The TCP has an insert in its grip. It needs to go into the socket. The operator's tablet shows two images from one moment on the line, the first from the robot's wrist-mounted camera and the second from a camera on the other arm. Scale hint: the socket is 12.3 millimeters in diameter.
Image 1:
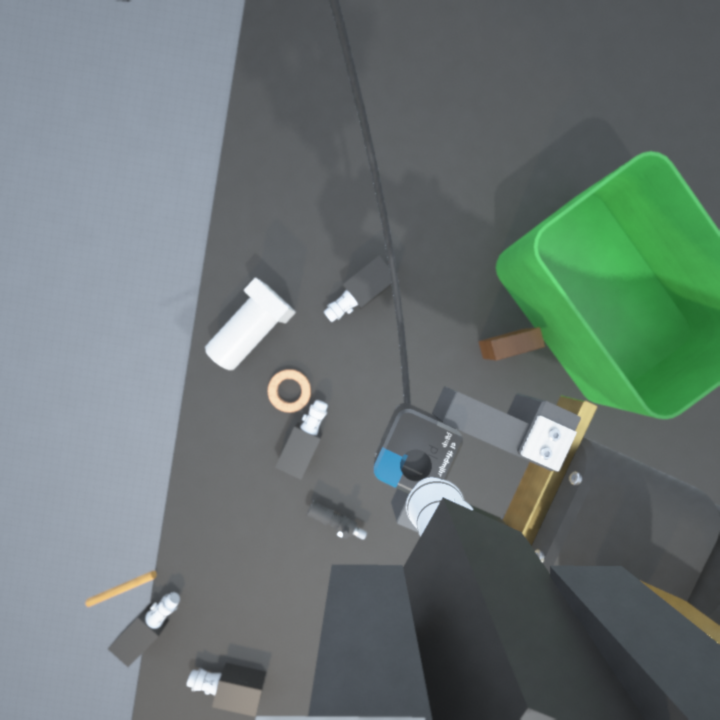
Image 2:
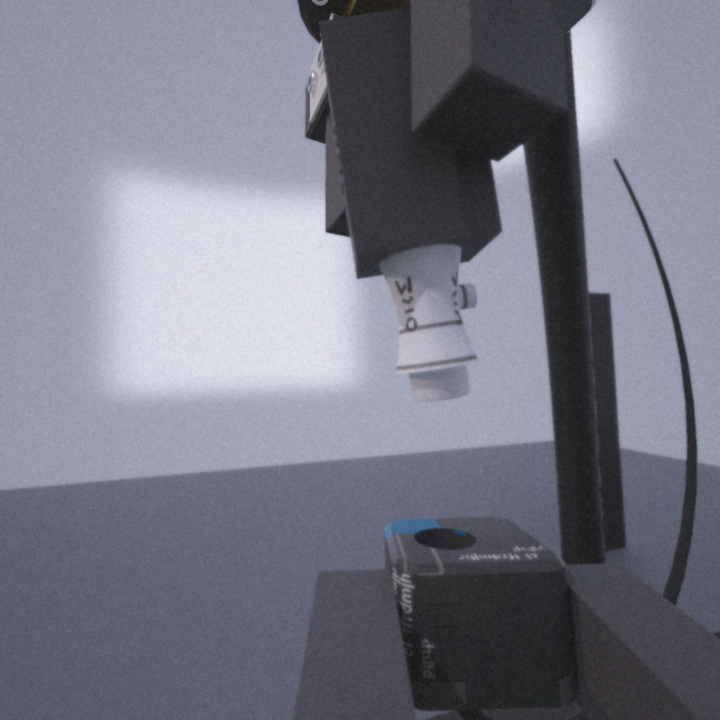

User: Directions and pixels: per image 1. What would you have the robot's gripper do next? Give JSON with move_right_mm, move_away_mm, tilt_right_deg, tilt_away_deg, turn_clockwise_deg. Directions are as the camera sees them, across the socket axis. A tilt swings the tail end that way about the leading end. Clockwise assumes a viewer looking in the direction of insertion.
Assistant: {"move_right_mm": -1.7, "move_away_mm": -1.4, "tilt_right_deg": 0, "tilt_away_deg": -11, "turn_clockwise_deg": 0}
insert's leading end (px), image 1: (431, 494)
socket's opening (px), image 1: (415, 465)
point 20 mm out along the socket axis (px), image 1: (421, 482)
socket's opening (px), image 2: (444, 538)
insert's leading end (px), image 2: (441, 396)
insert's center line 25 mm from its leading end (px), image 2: (422, 277)
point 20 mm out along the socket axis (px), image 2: (440, 437)
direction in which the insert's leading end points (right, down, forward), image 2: [0.15, 0.99, 0.00]
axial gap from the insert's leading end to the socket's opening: 28.3 mm
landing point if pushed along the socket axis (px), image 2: (448, 541)
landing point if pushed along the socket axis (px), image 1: (421, 467)
